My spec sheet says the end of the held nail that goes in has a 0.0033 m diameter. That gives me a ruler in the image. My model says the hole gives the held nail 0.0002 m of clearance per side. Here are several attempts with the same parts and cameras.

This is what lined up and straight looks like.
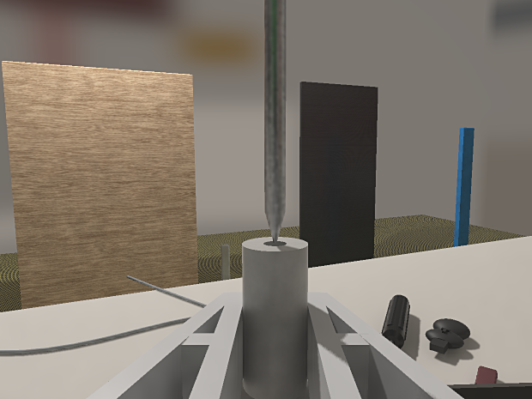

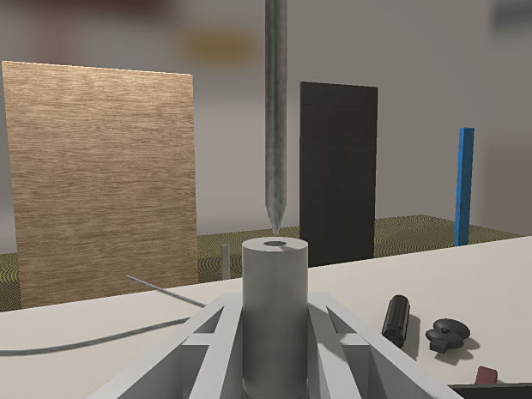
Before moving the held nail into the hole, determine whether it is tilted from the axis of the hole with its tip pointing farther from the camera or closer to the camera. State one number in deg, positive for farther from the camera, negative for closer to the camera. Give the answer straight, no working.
-0.2
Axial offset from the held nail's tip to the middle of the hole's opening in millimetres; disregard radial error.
1.2 mm

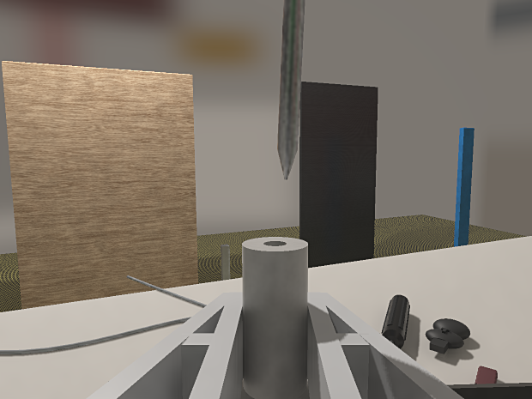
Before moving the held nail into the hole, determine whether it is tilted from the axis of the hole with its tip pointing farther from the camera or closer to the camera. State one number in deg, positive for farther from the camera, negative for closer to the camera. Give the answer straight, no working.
2.0
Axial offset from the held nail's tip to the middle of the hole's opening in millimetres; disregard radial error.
10.0 mm

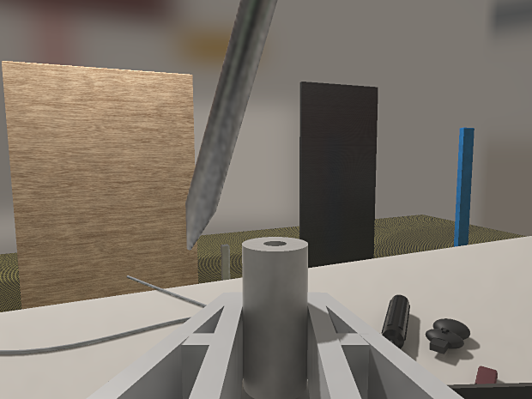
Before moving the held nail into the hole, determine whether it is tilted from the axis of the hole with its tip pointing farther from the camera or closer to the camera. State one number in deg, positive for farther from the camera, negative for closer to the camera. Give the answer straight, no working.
9.7
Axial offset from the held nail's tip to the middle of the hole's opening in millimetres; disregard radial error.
3.6 mm

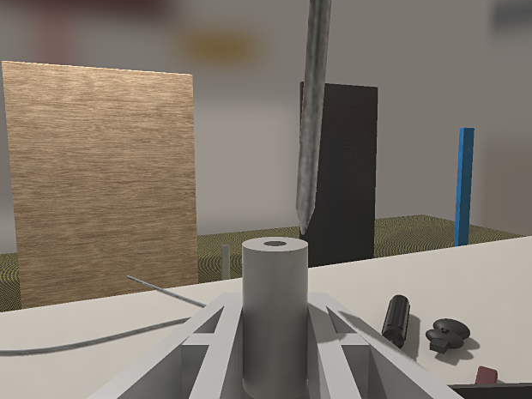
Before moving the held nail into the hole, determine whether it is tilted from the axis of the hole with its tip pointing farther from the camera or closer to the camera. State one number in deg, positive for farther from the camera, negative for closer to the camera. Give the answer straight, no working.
9.7
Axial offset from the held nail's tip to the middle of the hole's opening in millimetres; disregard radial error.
0.2 mm

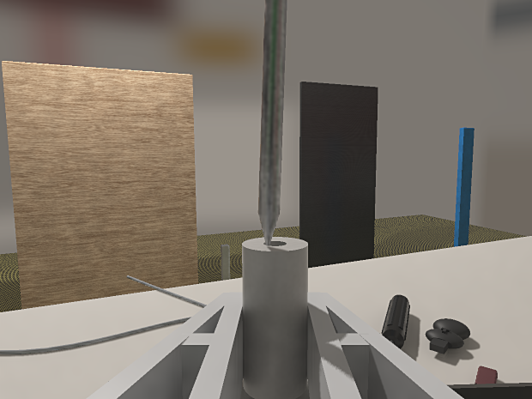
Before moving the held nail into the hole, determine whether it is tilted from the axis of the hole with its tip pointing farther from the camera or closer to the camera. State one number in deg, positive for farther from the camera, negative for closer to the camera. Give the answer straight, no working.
-2.7
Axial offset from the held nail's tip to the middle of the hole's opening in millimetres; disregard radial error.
0.2 mm
